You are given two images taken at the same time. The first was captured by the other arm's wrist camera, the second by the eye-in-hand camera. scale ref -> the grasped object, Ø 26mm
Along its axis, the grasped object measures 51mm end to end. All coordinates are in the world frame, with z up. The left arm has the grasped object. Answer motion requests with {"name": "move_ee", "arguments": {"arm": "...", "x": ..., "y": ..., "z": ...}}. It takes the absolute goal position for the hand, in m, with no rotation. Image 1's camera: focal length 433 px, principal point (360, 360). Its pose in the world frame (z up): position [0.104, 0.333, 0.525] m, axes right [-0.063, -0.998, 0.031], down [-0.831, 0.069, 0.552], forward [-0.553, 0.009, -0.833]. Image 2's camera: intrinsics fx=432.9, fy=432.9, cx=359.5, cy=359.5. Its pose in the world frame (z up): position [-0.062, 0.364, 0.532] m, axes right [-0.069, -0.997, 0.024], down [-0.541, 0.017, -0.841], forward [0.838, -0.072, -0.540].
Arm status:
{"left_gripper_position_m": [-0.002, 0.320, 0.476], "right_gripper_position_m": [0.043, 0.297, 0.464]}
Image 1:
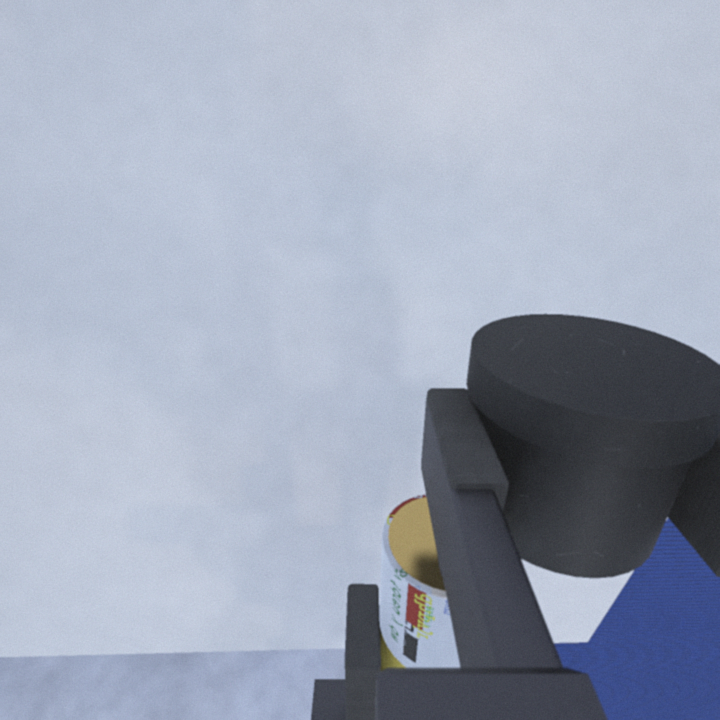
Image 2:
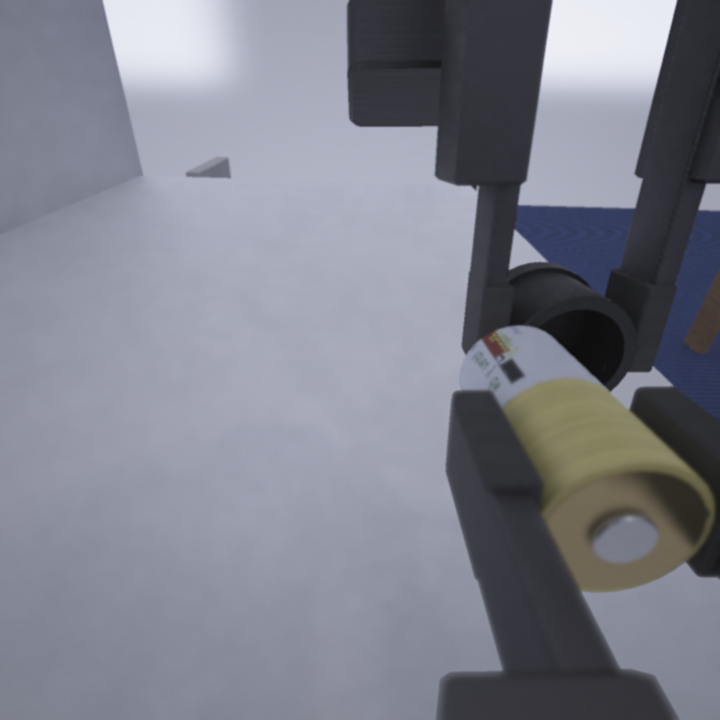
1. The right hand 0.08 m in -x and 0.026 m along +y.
{"name": "move_ee", "arguments": {"arm": "right", "x": -0.037, "y": 0.323, "z": 0.464}}
